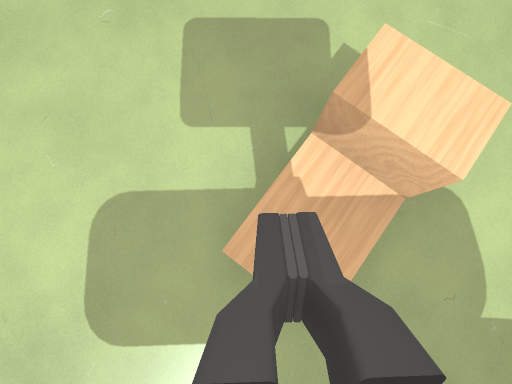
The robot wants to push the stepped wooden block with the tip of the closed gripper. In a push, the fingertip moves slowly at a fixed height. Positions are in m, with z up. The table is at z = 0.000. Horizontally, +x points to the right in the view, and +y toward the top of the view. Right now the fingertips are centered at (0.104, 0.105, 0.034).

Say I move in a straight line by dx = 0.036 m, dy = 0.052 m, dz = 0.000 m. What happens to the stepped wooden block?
It slides, and turns clockwise by about 20° (seen from above).
